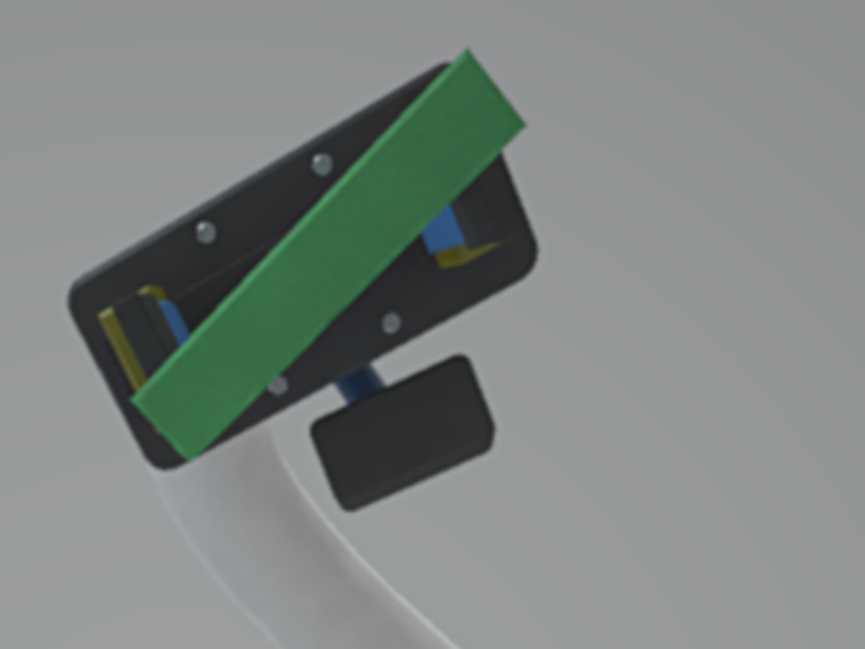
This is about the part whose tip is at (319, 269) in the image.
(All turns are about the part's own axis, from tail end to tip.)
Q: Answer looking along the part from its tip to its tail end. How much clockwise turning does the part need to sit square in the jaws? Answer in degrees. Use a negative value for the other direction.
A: +16

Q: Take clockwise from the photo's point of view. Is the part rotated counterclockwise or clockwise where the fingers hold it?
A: counterclockwise

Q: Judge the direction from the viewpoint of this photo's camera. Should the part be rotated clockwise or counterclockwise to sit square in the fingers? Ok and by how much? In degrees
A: 16° clockwise

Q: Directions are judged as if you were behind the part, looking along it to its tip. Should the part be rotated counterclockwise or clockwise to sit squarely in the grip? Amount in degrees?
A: 16° counterclockwise
